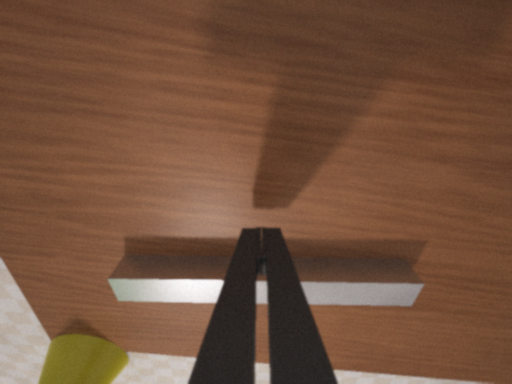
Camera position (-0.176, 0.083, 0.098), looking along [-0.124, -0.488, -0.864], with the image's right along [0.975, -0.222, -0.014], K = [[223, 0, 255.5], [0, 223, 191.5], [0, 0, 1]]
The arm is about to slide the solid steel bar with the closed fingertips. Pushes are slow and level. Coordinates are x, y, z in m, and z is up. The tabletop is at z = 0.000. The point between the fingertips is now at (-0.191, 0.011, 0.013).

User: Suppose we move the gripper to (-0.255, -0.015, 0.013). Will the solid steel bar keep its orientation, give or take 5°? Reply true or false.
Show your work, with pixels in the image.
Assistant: The push goes from (261, 235) to (163, 286).
In the image, it goes mostly left.
The center of mass is at (264, 279). Projected to the push's height, it's at (264, 286).
The push's line passes above the center of mass.
Pushing left, above the center of mass, turns it counterclockwise.
Answer: false

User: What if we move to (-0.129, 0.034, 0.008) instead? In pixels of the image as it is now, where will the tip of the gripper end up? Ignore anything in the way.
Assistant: (389, 162)

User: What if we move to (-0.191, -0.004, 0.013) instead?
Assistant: (267, 256)
